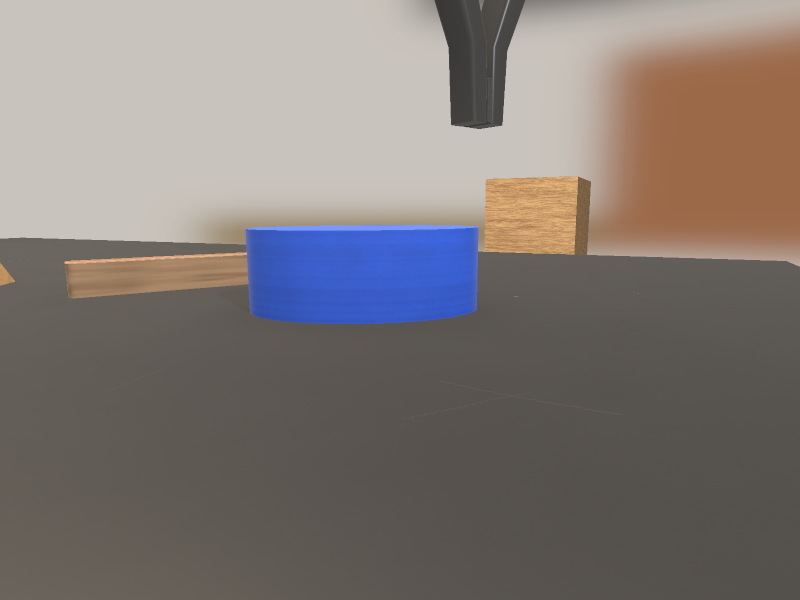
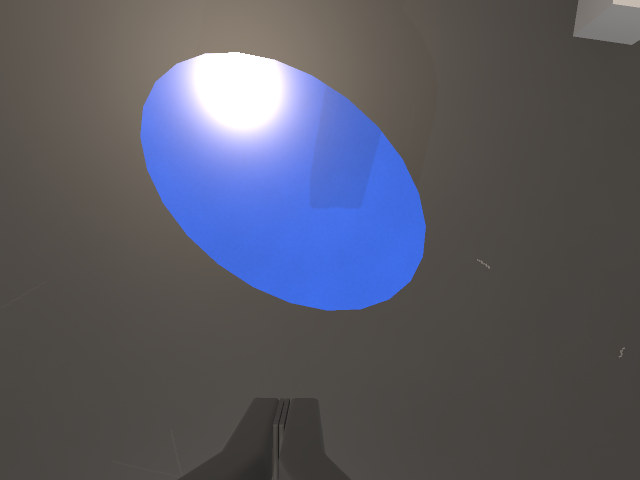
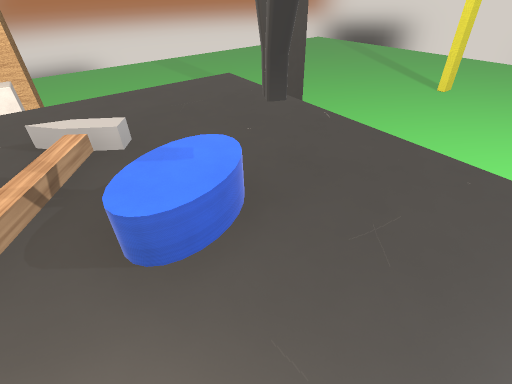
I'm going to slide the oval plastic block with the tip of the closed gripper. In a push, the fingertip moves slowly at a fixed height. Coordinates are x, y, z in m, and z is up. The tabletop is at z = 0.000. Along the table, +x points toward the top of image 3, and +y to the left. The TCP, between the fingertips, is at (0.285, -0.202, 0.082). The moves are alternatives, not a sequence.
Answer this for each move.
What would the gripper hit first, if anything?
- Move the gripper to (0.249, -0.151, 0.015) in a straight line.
The oval plastic block
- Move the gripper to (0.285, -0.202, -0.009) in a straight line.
The table
